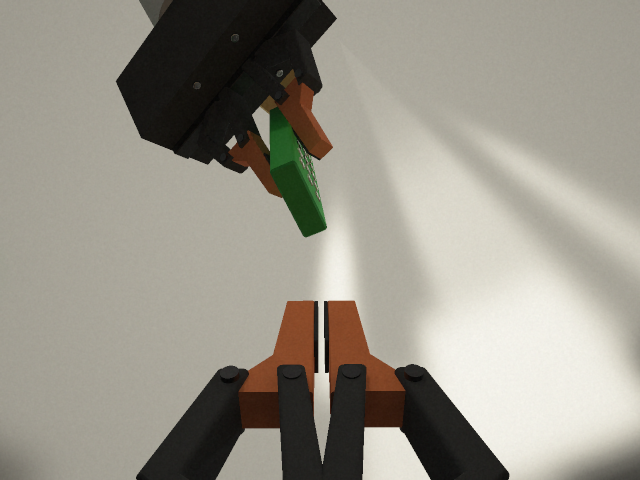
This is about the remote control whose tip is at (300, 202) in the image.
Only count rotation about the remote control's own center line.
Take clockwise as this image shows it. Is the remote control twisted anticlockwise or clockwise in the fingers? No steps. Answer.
clockwise
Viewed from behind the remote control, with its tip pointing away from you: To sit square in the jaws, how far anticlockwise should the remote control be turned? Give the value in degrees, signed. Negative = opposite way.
-23
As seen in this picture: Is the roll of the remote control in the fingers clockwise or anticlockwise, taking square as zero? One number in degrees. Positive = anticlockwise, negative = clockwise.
-23
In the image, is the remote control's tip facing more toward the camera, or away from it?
toward
